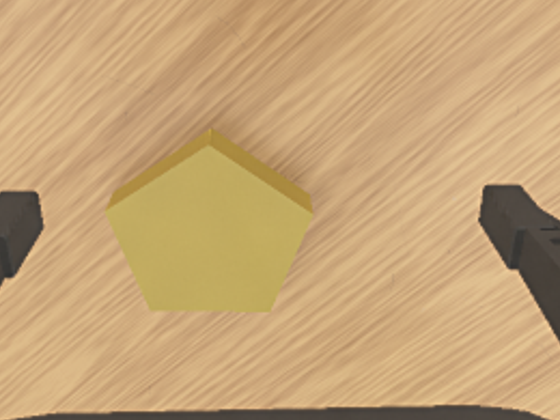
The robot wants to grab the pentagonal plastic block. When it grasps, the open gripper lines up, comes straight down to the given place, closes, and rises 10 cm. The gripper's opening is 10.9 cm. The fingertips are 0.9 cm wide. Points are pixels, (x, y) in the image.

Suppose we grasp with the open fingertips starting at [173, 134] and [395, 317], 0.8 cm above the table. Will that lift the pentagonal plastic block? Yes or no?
Yes
